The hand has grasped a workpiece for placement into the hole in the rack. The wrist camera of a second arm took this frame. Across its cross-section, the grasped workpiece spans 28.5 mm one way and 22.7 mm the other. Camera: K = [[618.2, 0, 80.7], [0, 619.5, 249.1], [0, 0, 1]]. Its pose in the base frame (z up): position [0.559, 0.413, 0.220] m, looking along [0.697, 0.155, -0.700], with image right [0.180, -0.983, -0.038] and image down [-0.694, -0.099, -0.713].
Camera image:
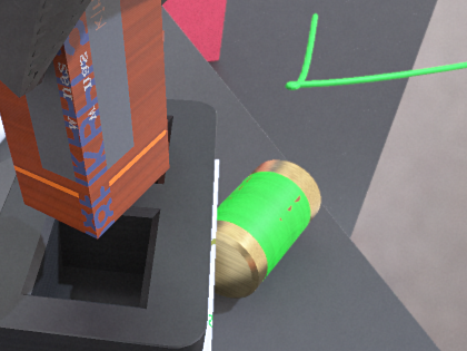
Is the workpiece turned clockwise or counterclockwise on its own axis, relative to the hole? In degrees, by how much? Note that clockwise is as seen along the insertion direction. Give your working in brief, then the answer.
Across its tip, its midline runs from (65, 174) to (132, 203)
Matched to the hole, that would run from (56, 188) to (140, 188)
So it's rolled about 29° clockwise
Answer: Clockwise, 29°
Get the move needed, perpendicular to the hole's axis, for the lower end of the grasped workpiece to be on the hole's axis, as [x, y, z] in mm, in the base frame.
[0.3, 1.2, 0.0]
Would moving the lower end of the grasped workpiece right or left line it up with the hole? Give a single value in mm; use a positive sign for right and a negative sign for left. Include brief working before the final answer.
Tip at (97, 188), hole at (95, 248)
Gap along the axis ≈ 21.1 mm
Pushed straight in, it lands at (99, 250)
Its miss has a component of 4.2 px right
Scale that way ≈ 3.73 px/mm
Offset = 4.2 / 3.73 = 1.1 mm
Answer: -1.1
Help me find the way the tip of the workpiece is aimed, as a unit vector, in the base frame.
[0.04, -0.10, -0.99]
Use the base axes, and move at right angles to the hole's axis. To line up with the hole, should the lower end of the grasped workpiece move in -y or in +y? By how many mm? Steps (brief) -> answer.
Move right ≈ -1.1 mm, along [0.18, -0.98, 0.00]
Move away from the camera ≈ 0.5 mm, along [0.98, 0.18, 0.00]
y: -1.1 × -0.98 + 0.5 × 0.18 = 1.2 mm
Answer: +y, 1.2 mm
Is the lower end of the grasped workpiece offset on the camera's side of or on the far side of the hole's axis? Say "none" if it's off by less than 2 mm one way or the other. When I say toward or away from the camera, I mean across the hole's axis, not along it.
none
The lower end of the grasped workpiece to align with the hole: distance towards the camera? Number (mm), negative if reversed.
-0.5
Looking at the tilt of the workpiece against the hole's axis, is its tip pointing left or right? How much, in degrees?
Right, 6°
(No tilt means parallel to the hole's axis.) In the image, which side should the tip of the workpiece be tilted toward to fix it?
Left
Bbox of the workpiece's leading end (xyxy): [29, 146, 165, 237]
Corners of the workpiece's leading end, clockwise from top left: (29, 205), (98, 146), (165, 171), (97, 237)
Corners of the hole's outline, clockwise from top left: (57, 204), (152, 212), (139, 301), (30, 289)
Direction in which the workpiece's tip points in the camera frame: [0.14, 0.69, 0.71]
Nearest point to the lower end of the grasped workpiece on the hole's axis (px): (93, 187)
